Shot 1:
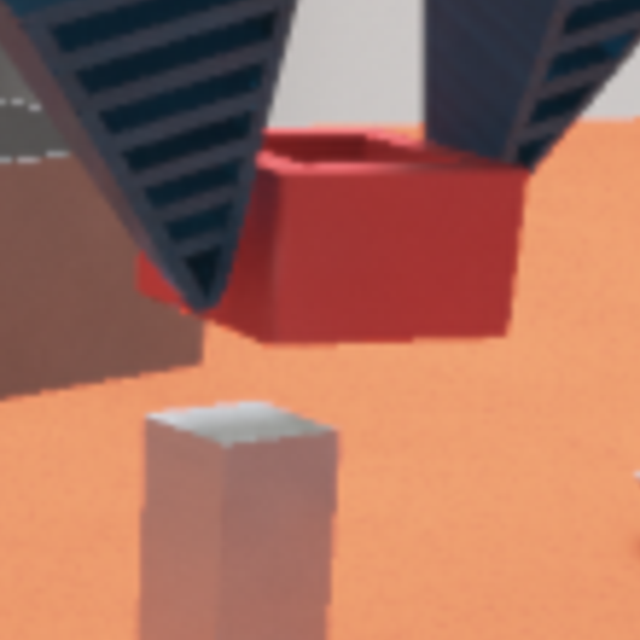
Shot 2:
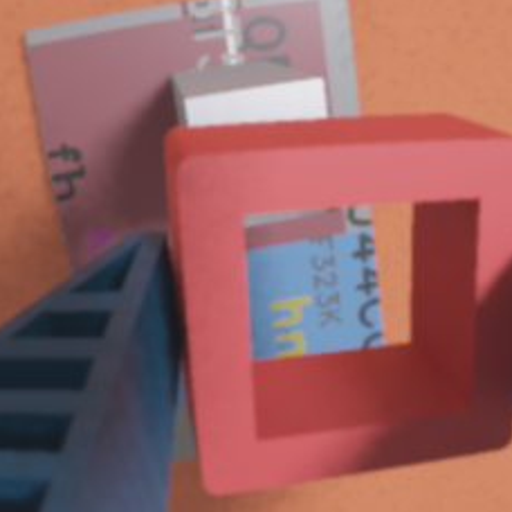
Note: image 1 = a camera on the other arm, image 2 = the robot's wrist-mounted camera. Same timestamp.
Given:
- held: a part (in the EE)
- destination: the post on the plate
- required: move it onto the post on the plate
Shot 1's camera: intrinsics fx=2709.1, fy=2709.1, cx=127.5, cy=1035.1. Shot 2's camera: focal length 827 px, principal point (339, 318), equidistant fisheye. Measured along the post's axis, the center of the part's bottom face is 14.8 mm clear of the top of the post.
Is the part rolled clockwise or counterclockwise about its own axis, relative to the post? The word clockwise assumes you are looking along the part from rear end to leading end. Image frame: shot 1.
clockwise
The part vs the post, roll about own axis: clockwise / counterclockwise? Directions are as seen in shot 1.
clockwise
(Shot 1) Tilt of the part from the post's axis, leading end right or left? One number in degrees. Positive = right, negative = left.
-2
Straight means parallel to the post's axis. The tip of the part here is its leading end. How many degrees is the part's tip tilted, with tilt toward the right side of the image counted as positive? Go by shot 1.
-2°
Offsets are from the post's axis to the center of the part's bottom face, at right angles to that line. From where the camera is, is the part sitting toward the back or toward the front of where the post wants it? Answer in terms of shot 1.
front
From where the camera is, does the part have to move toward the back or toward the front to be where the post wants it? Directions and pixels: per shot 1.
back
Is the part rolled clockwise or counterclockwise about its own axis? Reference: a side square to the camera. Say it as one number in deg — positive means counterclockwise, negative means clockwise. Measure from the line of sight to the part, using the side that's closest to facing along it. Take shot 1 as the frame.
32
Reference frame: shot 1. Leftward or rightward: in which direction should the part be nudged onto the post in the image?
Leftward
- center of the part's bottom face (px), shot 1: (319, 313)
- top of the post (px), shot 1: (242, 421)
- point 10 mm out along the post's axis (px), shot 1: (246, 340)
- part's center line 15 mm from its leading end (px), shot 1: (331, 183)
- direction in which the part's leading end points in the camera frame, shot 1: [-0.07, 0.90, 0.43]
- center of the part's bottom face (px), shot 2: (319, 262)
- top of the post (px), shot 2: (263, 156)
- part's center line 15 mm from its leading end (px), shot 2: (355, 307)
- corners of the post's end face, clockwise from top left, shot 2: (185, 99), (322, 78), (337, 210), (206, 233)
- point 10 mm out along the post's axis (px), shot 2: (275, 169)
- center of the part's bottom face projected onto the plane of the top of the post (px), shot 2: (296, 231)
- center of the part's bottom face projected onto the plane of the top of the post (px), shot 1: (311, 437)
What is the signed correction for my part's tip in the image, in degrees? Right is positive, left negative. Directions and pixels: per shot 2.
2°
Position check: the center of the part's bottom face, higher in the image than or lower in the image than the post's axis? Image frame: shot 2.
lower
